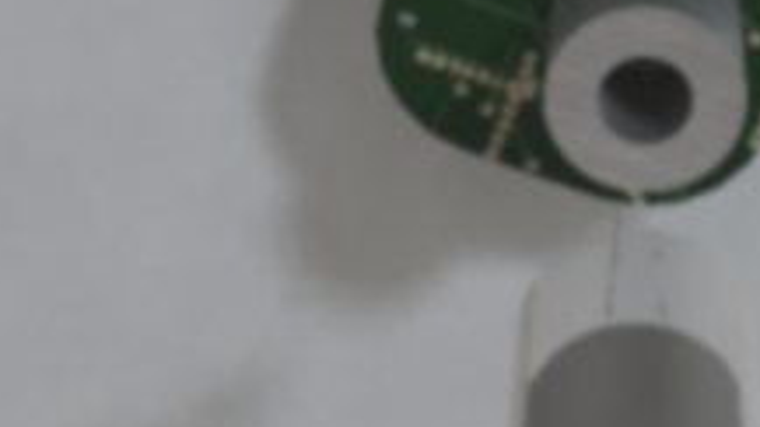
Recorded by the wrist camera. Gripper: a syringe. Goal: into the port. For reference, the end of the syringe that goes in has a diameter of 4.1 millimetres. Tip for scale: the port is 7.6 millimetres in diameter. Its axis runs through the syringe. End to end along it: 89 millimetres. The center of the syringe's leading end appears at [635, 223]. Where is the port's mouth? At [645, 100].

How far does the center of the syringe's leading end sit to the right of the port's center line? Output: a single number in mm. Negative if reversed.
-1
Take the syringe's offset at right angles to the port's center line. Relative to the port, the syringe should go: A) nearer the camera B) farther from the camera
A
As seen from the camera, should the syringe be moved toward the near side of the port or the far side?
near
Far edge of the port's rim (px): [644, 144]
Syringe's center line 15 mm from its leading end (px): [635, 319]
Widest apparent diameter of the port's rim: 97 px
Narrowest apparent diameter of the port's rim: 88 px
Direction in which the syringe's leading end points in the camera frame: [0.01, -0.32, 0.95]
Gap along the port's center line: 11 mm
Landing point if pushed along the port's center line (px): [637, 160]
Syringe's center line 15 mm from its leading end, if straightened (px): [633, 324]
